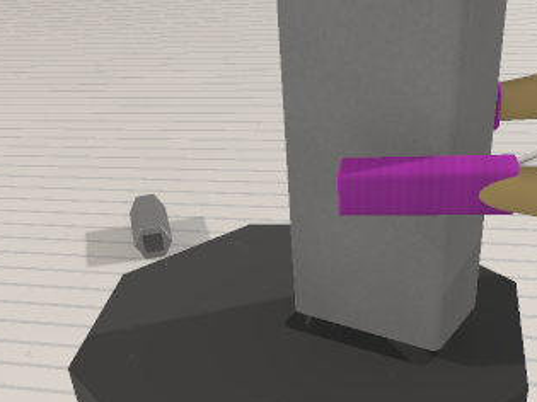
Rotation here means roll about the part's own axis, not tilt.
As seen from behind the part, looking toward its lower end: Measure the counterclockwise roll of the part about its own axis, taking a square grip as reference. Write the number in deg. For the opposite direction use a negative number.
-25
